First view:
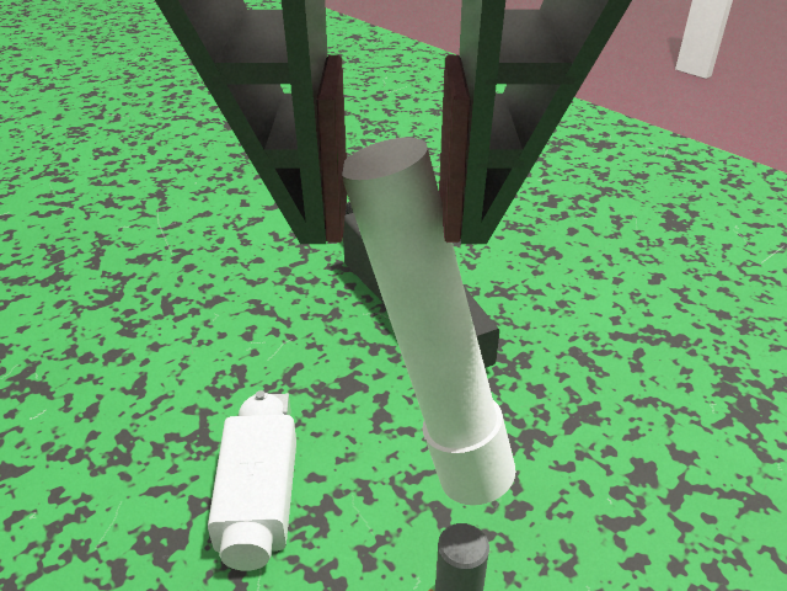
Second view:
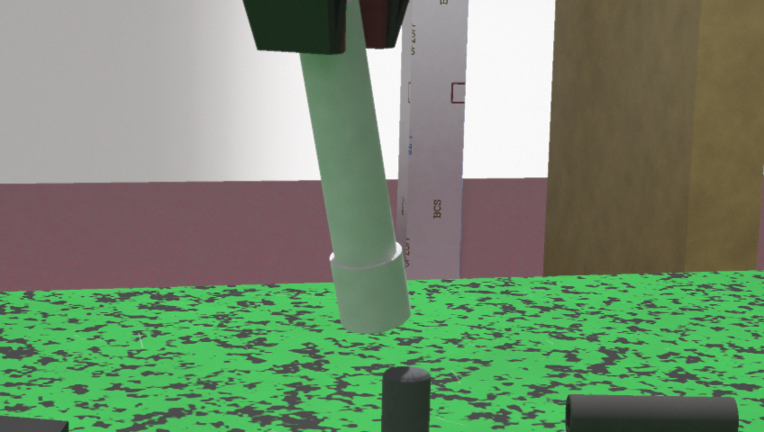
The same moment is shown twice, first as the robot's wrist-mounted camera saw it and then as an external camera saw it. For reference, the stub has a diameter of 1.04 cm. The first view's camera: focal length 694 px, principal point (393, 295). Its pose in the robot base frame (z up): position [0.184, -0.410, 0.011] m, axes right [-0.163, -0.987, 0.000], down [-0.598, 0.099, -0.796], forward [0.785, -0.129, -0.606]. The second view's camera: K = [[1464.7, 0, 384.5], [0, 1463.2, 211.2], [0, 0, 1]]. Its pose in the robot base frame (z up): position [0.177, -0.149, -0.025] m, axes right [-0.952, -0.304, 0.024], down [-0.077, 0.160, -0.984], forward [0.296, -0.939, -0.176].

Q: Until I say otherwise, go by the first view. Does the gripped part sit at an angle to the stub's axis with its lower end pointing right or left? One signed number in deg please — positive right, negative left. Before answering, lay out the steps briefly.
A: Lower end at (477, 474)
50 mm back along its center line: (417, 273)
If it were straight, that would be at (500, 273)
The difference has a component of 83.1 px left
At about 6.21 px/mm, that's 83.1 / 6.21 = 13.4 mm
Its back end leans asin(13.4 / 50) = 16° that way, so its lower end points right
Final answer: 16
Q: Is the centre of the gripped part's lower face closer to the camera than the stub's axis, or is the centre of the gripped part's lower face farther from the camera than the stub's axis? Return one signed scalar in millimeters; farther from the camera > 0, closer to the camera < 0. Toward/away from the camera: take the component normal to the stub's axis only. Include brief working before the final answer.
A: The first view: lower end at (477, 474), stub at (463, 543)
The second view: lower end at (376, 317), stub at (406, 372)
Let g be the gap along the axis, d the offset away from the first view's camera, and s the offset to the right in the first view
s ≈ 1.2 mm
In the first view it looks 13.5 mm out along the axis: 0.55 g + 0.83 d - 0.01 s = 13.5
In the second view it looks 11.5 mm out along the axis: 0.96 g + 0.17 d + 0.23 s = 11.5
Solving: g = 10.0 mm, d = 9.7 mm
Final answer: 9.7
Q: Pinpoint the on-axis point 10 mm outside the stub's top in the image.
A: (467, 513)
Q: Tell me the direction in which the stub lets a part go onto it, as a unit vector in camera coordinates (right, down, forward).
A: [0.00, 0.80, 0.61]
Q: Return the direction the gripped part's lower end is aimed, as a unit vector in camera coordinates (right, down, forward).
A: [0.26, 0.80, 0.54]
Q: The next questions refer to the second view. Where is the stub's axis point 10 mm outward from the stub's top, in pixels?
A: (408, 326)
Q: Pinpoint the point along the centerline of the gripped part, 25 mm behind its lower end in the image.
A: (358, 211)
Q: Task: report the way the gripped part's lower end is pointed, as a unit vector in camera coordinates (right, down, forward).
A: [0.14, 0.92, 0.38]
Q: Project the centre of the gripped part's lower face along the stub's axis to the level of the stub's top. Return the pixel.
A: (375, 362)
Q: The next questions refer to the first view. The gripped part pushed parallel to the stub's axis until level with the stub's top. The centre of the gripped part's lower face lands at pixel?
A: (474, 505)
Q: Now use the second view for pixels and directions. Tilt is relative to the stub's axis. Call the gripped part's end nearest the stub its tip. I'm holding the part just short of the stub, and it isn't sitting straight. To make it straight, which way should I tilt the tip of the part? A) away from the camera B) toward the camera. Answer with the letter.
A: B
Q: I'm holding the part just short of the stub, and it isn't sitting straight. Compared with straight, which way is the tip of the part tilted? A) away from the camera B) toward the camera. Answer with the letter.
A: A
